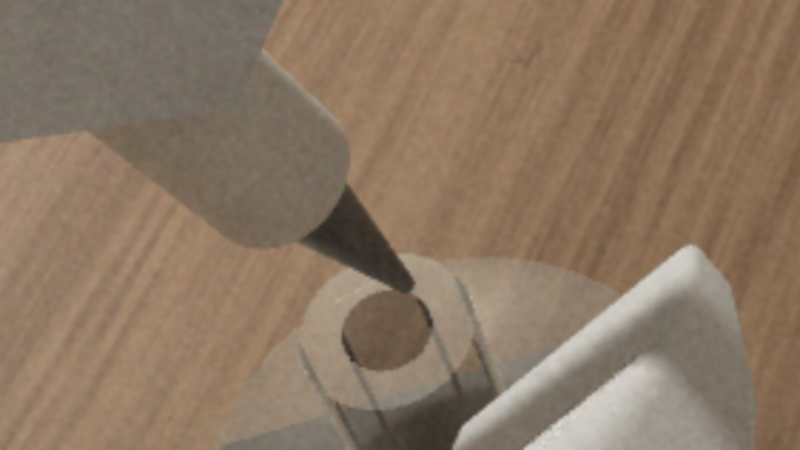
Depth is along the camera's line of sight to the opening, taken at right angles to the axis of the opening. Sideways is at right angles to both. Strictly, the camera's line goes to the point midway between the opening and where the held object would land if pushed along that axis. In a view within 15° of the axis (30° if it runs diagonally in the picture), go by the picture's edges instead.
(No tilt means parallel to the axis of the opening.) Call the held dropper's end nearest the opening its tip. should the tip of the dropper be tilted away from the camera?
no
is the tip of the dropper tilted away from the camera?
yes
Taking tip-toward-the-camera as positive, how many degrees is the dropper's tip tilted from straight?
-5.0 degrees
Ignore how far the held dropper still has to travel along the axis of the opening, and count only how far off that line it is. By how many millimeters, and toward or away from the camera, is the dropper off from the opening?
3.2 mm toward the camera.
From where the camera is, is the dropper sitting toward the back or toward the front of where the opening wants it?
front
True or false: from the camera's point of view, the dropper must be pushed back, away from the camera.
True
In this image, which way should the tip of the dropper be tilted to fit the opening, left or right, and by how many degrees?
Left, 13.2 degrees
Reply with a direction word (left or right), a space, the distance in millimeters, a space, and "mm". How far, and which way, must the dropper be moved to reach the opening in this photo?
left 2.7 mm
